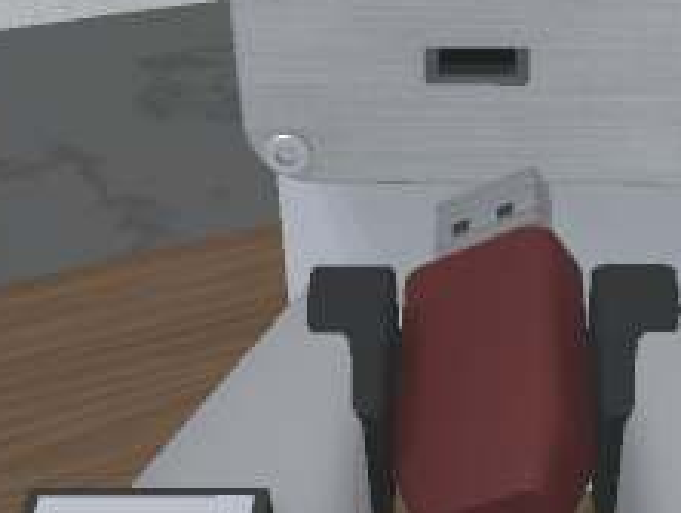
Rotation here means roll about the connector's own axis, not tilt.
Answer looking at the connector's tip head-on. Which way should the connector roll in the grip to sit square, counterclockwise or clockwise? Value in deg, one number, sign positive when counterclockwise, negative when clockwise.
+28

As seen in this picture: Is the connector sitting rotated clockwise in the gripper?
No

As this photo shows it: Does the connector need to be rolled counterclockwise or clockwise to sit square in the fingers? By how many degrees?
28° clockwise

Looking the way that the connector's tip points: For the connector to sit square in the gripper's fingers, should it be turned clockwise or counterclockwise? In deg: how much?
28° clockwise
